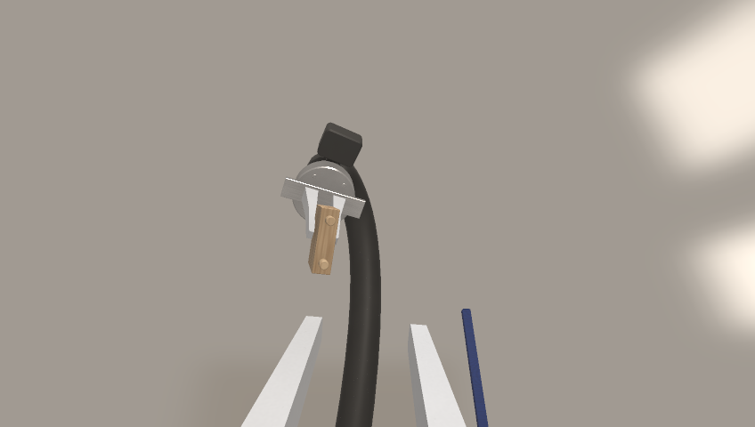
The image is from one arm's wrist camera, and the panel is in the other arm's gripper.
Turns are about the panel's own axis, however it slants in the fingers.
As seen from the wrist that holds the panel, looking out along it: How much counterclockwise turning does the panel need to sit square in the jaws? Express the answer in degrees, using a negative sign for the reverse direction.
8
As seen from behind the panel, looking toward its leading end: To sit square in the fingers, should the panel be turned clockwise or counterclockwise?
counterclockwise
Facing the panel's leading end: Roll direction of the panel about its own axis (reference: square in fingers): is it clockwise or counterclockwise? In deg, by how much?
counterclockwise, 8 deg
